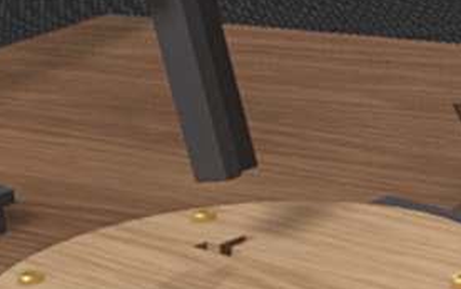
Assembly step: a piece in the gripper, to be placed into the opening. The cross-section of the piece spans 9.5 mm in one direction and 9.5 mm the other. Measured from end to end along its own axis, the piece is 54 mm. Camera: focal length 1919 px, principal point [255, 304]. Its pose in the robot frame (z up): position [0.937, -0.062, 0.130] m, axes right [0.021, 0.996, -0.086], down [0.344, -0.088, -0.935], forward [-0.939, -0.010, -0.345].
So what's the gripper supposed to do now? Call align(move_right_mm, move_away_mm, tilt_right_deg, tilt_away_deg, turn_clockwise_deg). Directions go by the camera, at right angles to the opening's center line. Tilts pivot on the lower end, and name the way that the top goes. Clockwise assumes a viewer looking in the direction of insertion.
align(-1.5, 1.4, 9, -8, -3)
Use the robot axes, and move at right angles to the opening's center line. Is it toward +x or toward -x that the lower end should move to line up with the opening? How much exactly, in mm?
-x, 1 mm
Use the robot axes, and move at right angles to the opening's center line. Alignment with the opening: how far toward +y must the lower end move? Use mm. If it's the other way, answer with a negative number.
-1
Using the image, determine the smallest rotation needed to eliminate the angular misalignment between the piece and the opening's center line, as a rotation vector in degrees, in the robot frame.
[-9, 8, 0]
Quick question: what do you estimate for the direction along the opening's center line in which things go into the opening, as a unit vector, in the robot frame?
[0.00, 0.00, -1.00]
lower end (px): [232, 174]
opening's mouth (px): [230, 243]
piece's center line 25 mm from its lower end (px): [195, 33]
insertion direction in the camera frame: [0.09, 0.93, 0.34]
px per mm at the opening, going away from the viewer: 1.8
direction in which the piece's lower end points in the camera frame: [0.25, 0.95, 0.21]
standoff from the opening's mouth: 13 mm
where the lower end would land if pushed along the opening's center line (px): [239, 245]
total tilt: 12°
